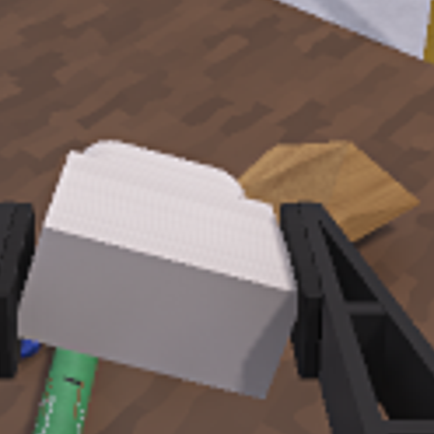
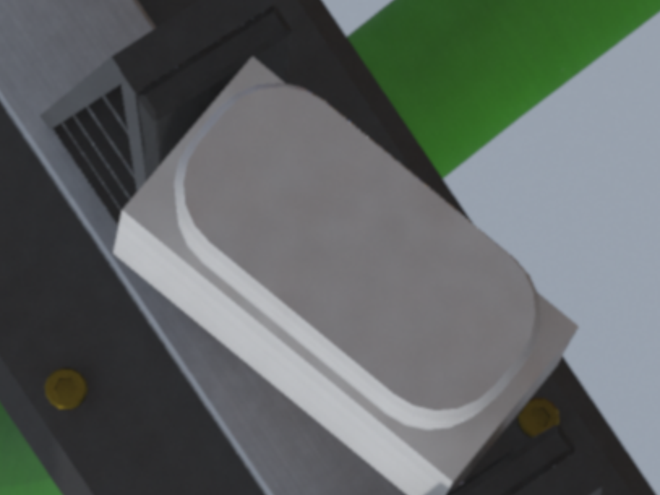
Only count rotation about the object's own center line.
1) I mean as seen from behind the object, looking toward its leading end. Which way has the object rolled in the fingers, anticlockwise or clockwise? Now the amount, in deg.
17° clockwise

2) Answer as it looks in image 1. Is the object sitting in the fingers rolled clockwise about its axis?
Yes

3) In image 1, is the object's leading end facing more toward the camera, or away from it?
Away

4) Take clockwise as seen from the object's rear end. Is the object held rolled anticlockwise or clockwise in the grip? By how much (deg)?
17° clockwise

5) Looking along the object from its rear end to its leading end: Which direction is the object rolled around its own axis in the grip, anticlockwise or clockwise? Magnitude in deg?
17° clockwise
